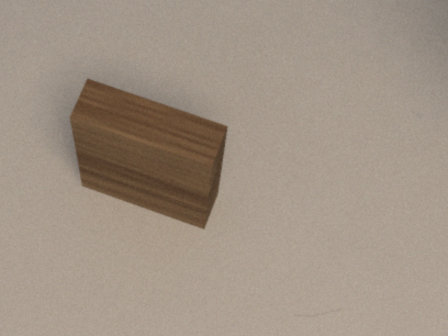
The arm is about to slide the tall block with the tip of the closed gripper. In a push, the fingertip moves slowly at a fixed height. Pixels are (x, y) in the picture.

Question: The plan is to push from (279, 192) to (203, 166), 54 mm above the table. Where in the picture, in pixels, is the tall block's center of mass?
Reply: (149, 158)

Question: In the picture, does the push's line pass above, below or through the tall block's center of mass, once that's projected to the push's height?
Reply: Through it

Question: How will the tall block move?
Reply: It slides along with almost no turn.
